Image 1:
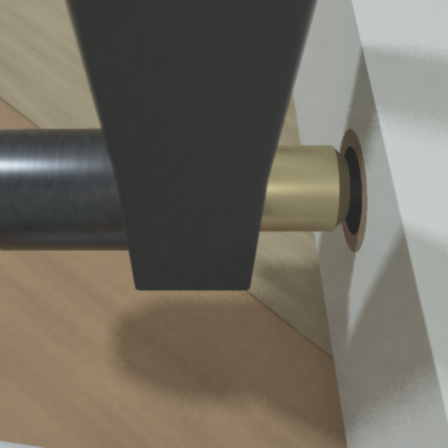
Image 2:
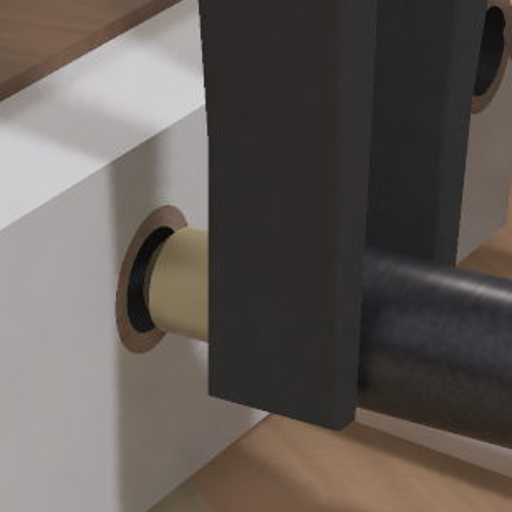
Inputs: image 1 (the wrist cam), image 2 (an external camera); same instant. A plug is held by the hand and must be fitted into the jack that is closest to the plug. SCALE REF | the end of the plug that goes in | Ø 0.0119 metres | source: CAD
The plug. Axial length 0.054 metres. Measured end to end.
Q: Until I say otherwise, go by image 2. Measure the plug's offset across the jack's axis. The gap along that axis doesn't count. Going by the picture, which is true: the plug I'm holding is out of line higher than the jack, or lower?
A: higher
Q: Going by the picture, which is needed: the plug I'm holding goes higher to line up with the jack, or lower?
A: lower
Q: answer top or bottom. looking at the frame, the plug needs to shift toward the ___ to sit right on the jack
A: bottom
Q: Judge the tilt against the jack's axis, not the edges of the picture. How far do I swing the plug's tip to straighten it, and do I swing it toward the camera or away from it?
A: 2°, toward the camera
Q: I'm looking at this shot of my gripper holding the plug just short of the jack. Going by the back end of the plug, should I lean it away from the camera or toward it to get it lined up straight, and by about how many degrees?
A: Away from the camera, 2°
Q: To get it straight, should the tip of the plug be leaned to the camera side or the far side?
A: Lean it 2° to the camera side.
